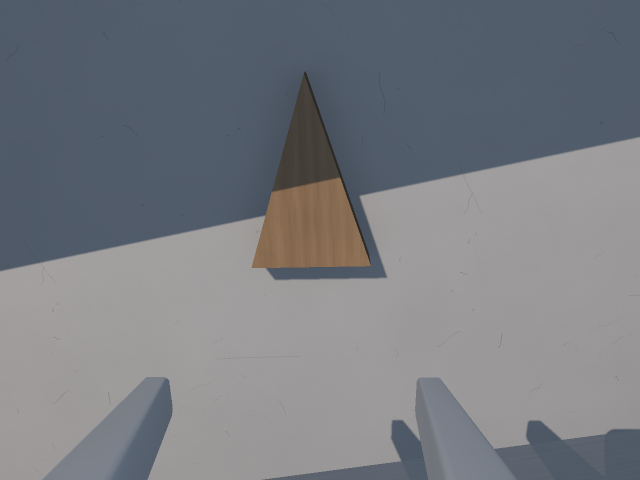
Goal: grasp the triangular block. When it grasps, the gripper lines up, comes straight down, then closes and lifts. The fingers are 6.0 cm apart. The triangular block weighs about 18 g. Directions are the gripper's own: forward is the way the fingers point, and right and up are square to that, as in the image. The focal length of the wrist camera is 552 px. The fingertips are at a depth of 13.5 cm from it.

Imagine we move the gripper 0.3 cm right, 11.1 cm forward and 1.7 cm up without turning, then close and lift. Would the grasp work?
Yes
